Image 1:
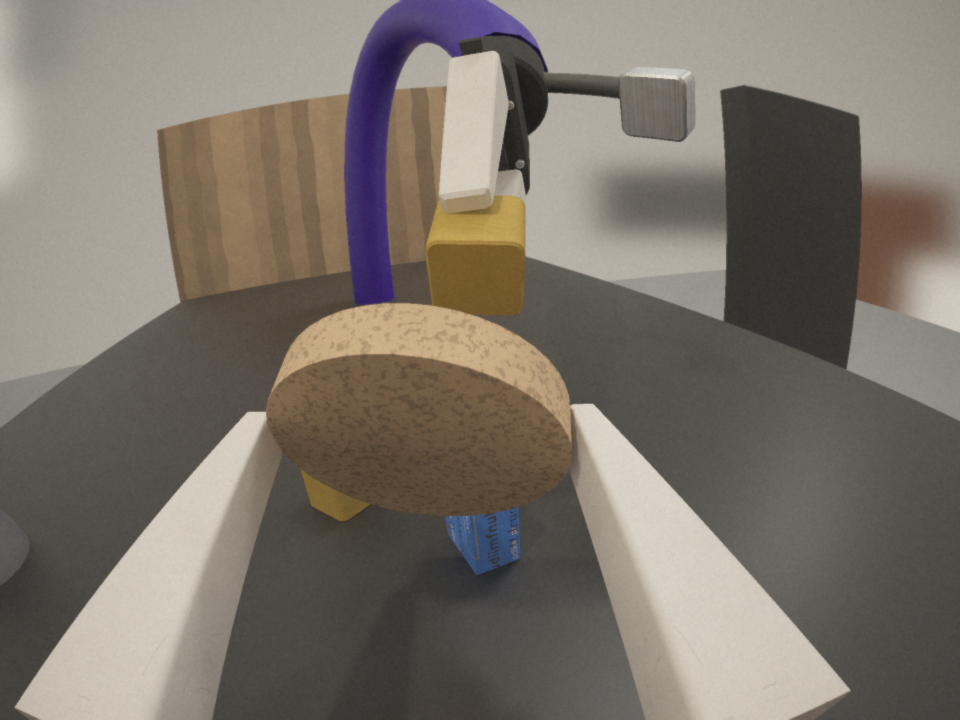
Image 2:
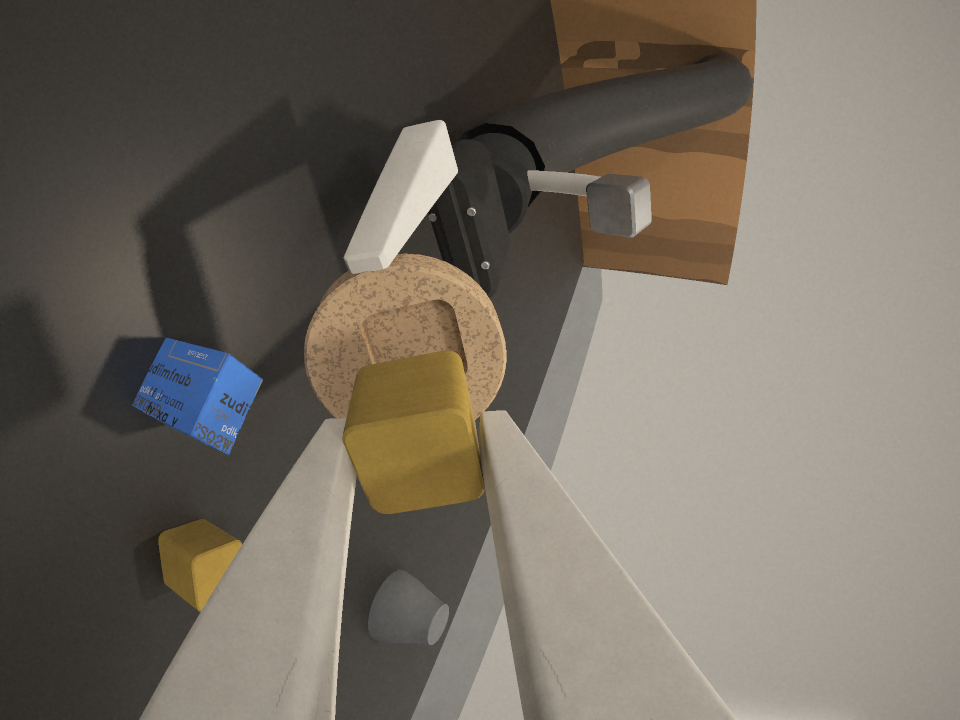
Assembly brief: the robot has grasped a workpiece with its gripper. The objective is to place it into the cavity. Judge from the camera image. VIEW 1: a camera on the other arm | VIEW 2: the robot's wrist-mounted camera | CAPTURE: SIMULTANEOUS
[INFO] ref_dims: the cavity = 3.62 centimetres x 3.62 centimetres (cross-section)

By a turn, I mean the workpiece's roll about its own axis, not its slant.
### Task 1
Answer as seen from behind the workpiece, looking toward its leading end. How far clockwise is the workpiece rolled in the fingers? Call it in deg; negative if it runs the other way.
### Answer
-10
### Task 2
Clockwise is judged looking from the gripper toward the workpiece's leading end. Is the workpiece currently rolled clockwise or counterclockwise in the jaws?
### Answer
counterclockwise
